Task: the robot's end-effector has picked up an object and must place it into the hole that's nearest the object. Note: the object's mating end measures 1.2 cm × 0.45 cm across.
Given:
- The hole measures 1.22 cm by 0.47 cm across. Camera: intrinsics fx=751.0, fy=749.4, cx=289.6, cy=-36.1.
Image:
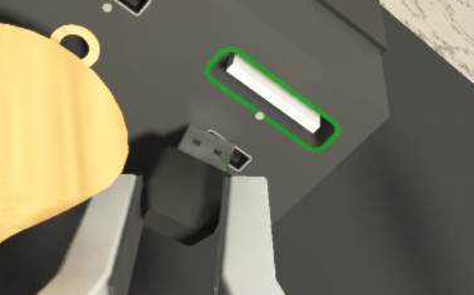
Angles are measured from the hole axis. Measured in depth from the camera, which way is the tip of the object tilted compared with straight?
Away from the camera
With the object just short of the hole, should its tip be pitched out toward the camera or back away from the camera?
Out toward the camera
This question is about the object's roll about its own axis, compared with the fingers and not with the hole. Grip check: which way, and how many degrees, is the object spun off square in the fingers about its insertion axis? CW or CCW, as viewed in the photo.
CW 23°
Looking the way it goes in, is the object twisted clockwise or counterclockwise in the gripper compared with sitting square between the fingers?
It's twisted clockwise in the gripper.
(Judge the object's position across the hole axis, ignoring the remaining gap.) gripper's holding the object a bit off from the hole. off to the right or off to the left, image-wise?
to the left
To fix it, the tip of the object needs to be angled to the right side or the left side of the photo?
It needs to be angled to the left side.
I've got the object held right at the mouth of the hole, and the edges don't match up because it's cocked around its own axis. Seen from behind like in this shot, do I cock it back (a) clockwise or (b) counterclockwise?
a
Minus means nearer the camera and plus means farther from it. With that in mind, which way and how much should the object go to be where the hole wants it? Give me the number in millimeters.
+2.6 mm
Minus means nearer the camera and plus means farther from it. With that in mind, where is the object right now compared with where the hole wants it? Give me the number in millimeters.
-2.6 mm
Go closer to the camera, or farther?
Farther.
